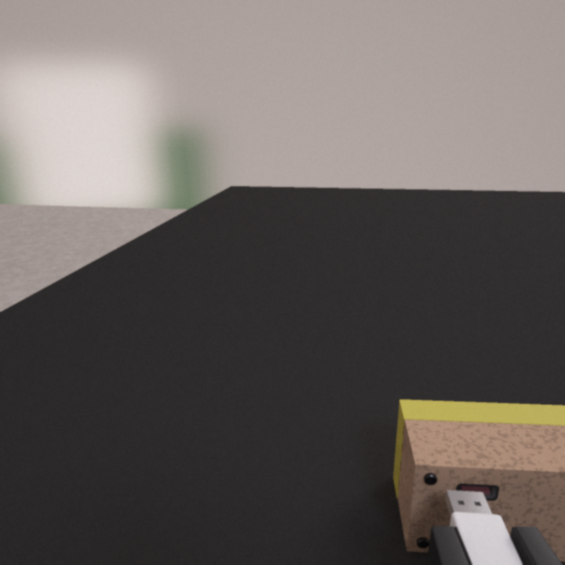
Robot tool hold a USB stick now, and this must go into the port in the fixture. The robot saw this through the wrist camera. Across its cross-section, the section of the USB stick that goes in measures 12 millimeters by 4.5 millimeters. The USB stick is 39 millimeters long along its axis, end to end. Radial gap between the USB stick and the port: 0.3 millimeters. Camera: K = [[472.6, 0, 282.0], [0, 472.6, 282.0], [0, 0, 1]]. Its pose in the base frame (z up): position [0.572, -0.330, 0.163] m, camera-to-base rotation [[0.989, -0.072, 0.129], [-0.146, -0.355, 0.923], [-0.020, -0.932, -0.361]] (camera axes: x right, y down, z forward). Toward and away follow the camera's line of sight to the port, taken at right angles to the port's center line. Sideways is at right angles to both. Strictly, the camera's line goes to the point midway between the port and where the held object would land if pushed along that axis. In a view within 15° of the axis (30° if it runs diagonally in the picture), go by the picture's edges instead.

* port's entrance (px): (477, 492)
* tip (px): (463, 496)
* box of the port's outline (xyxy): [457, 485, 496, 498]
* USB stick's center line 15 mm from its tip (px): (477, 531)
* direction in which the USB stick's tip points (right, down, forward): [0.09, -0.31, 0.95]
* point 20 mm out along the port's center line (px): (495, 540)
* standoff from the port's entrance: 7.8 mm
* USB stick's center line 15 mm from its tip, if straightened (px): (476, 533)
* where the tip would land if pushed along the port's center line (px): (458, 478)
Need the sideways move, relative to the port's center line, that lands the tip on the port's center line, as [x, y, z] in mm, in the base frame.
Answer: [7.0, -1.7, -5.5]
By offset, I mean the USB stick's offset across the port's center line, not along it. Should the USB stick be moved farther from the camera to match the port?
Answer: Yes
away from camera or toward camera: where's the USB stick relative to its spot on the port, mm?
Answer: toward camera, 7.8 mm
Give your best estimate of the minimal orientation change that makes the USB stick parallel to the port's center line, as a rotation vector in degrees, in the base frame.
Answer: [3, -1, 0]
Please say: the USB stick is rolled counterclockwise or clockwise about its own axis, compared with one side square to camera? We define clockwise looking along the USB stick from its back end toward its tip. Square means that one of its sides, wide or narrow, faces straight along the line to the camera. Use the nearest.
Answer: clockwise
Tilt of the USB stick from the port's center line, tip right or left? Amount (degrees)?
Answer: 1° left
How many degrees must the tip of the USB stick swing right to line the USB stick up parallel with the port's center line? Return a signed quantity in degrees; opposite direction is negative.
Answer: 1
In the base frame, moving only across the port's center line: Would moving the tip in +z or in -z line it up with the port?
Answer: -z
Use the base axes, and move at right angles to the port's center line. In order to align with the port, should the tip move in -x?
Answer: no
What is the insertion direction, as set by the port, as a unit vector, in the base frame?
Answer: [0.24, 0.97, 0.00]
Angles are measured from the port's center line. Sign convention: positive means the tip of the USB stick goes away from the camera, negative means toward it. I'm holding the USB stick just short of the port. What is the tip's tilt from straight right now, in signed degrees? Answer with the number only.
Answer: 3
